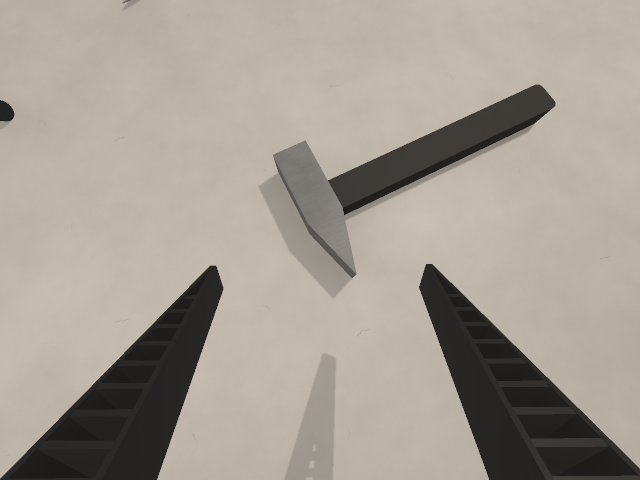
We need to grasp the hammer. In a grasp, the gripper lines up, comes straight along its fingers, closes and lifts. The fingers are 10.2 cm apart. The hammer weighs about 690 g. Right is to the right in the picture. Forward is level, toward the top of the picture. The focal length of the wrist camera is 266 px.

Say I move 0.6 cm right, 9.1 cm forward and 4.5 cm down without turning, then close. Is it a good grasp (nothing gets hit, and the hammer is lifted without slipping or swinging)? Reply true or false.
false
